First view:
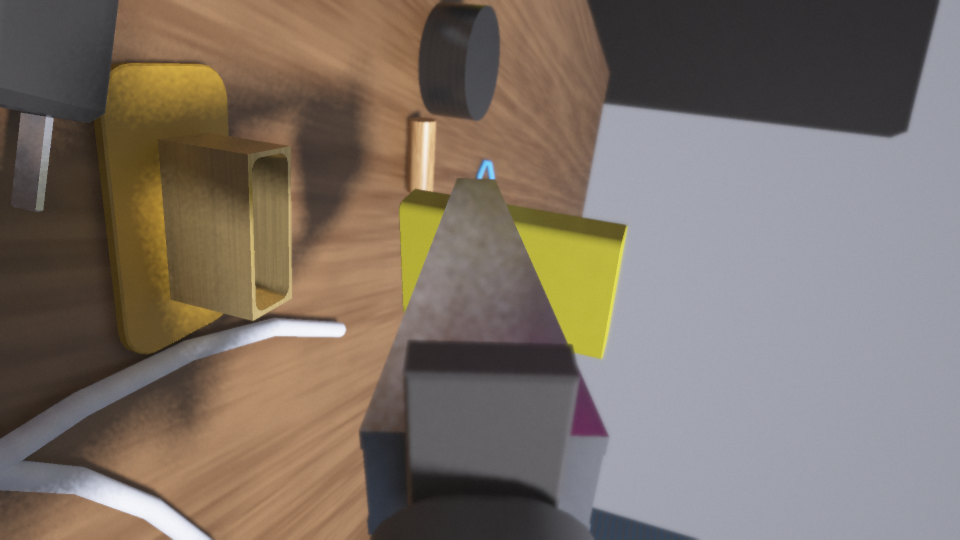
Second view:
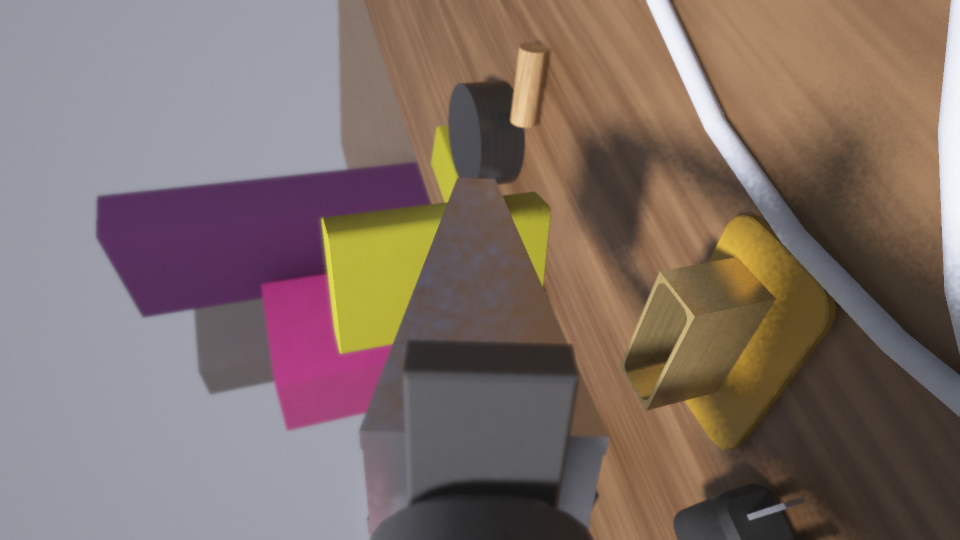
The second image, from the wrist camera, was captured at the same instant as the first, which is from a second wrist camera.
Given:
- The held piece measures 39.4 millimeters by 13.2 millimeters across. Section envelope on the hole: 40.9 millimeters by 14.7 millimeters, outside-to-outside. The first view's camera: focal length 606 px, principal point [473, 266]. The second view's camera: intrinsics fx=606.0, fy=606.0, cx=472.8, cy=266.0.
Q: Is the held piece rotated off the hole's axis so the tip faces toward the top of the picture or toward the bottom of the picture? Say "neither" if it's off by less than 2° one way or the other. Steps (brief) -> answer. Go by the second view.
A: Tip at [536, 255]
50 mm back along its center line: [375, 281]
If it were straight, that would be at [375, 282]
The difference has a component of 1.0 px toward the top of the picture
At about 3.51 px/mm, that's 1.0 / 3.51 = 0.3 mm
Its tail end leans asin(0.3 / 50) = 0° that way
=> neither

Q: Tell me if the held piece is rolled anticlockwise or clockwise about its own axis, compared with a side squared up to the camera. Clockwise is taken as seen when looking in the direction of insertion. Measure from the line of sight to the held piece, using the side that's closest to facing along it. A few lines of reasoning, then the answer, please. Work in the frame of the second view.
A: Across its tip, its midline runs from [531, 308] to [542, 197]
Square to the camera, that would run from [546, 319] to [526, 192]
So it's rolled about 33° clockwise
=> clockwise

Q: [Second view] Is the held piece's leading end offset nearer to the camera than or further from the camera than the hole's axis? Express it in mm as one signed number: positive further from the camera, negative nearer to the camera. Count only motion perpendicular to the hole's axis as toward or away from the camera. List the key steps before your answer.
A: The second view: tip at [536, 255], hole at [652, 344]
The first view: tip at [409, 253], hole at [271, 233]
Let g be the gap along the axis, d the offset away from the second view's camera, and s the offset downward in the second view
s ≈ -32.7 mm
In the second view it looks 26.4 mm out along the axis: 0.85 g + 0.52 d + 0.05 s = 26.4
In the first view it looks -2.6 mm across the axis (down is positive): -0.95 d - 0.31 s = -2.6
Solving: g = 24.8 mm, d = 13.4 mm
=> 13.4

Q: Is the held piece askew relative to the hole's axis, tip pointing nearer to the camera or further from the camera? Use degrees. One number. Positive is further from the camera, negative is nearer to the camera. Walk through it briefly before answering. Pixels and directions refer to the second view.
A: Tip at [536, 255]
50 mm back along its center line: [375, 281]
If it were straight, that would be at [375, 282]
The difference has a component of 0.1 px further from the camera
At about 0.59 px/mm, that's 0.1 / 0.59 = 0.2 mm
Its tail end leans asin(0.2 / 50) = 0° that way
=> 0

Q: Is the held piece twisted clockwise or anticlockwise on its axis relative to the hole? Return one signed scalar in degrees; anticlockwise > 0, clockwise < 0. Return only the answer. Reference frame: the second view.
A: 12

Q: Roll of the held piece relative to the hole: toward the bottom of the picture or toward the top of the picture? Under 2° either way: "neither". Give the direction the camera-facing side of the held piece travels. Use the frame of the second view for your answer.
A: up
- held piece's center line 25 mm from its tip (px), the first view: [487, 268]
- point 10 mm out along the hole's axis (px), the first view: [305, 240]
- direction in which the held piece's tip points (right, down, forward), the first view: [-0.95, -0.19, 0.26]
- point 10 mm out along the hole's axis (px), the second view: [623, 351]
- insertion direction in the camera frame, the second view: [0.94, -0.15, 0.29]
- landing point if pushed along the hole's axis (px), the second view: [607, 244]
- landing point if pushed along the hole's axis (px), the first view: [338, 238]

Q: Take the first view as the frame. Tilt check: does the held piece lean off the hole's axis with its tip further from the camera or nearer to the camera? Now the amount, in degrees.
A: 0°

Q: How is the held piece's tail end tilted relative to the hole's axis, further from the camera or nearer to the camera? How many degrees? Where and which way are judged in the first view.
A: 0°
